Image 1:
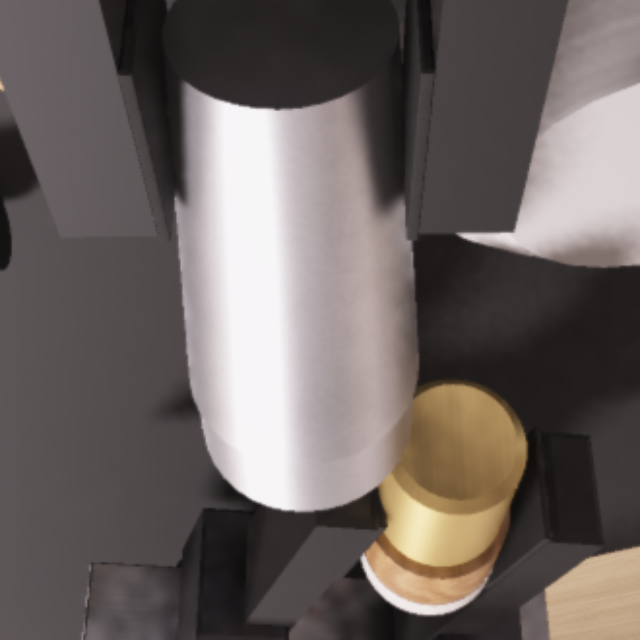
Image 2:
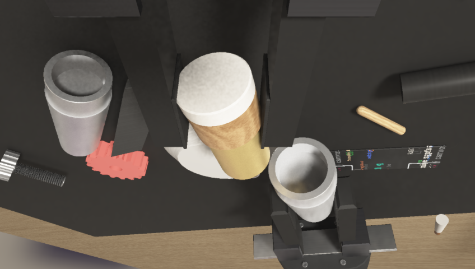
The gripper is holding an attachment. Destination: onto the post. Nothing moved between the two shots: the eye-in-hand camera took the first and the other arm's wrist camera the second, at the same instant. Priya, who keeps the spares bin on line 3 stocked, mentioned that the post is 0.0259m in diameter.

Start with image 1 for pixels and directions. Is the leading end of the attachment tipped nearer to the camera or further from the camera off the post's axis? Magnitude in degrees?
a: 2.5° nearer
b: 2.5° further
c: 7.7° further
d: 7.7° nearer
d
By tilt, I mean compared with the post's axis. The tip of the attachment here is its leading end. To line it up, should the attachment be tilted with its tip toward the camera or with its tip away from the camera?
Tilt it 7.7° with its tip away from the camera.
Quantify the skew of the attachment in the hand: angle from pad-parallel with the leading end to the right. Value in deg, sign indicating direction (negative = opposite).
0.8
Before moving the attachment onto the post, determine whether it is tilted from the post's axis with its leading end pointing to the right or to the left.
Right
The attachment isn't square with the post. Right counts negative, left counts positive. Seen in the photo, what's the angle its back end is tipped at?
3.9°
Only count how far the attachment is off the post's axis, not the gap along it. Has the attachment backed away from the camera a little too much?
No
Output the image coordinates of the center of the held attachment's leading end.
(308, 416)
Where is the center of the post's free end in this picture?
(456, 440)
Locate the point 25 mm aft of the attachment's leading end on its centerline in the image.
(302, 328)
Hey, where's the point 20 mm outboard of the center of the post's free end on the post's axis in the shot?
(469, 394)
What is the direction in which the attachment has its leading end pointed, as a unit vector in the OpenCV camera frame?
[0.00, 0.68, 0.73]
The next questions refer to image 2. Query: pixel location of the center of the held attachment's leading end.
(300, 167)
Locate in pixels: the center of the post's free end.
(245, 157)
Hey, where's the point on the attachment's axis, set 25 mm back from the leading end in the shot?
(305, 180)
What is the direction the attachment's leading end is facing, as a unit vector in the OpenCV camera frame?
[-0.27, -0.39, -0.88]
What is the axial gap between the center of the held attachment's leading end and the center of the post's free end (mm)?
14.4 mm
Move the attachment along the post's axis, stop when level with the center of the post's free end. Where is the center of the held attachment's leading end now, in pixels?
(298, 154)
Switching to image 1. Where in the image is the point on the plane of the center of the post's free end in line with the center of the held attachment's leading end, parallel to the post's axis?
(307, 448)
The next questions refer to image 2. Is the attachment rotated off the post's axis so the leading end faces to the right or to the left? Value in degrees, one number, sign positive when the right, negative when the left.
-4.2
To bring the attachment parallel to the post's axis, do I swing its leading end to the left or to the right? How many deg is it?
Right, 4.2°
